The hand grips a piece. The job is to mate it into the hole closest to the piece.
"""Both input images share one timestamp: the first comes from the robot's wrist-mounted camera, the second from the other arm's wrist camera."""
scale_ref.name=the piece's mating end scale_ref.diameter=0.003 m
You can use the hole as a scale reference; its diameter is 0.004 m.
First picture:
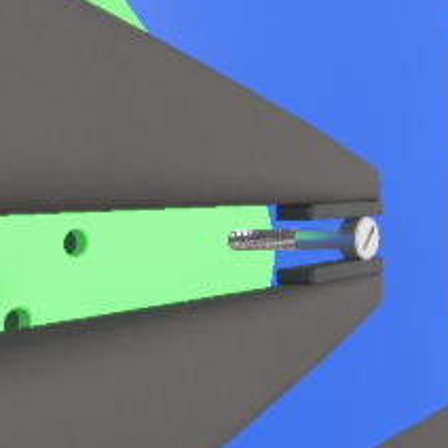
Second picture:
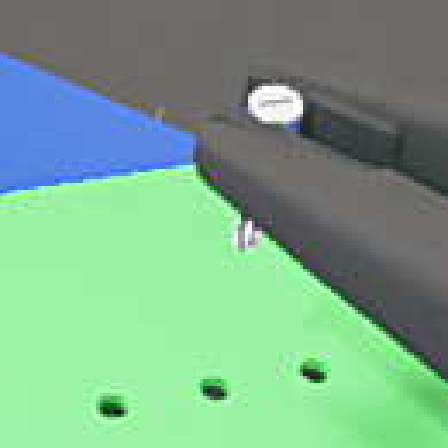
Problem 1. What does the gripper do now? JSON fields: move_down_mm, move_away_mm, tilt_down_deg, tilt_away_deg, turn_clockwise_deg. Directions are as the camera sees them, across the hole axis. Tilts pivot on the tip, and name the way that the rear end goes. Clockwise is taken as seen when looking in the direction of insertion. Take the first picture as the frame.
{"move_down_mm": 0.0, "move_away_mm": -0.4, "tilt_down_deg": 0, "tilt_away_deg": 0, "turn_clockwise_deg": 0}
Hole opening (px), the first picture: (76, 243)
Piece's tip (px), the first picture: (233, 240)
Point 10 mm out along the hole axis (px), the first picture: (133, 242)
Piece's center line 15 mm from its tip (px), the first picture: (329, 238)
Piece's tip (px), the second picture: (244, 243)
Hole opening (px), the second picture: (215, 387)
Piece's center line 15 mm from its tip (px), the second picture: (267, 144)
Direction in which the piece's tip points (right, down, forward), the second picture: [-0.03, 0.61, 0.79]
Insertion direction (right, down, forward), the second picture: [-0.03, 0.61, 0.79]
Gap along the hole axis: 26 mm
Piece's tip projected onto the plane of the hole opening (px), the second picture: (213, 386)
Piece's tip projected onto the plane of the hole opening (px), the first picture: (78, 242)
